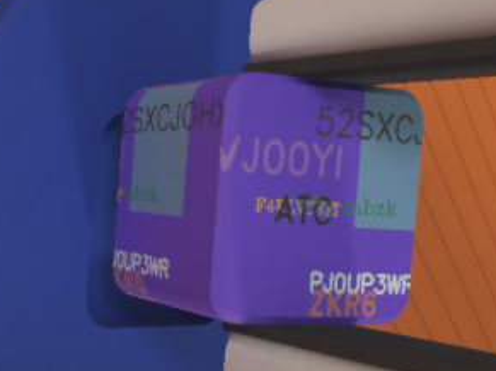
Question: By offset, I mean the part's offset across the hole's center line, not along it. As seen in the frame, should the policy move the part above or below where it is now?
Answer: Below

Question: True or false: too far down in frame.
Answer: False

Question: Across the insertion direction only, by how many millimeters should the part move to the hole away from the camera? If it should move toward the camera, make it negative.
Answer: +1.1 mm

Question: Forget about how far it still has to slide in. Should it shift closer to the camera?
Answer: No

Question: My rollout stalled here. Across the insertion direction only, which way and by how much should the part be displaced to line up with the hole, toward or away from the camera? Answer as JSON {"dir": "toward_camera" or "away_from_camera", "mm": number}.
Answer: {"dir": "away_from_camera", "mm": 1.1}

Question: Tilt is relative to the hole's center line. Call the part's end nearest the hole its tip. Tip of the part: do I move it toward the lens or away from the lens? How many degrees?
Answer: Toward the lens, 16°
